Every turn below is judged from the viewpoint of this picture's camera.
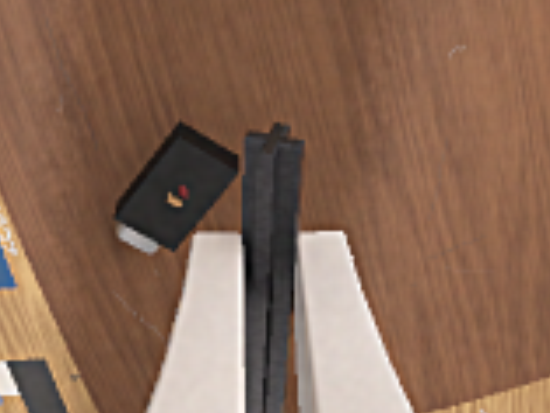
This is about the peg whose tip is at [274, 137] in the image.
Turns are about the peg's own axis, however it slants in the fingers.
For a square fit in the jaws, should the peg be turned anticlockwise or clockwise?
anticlockwise
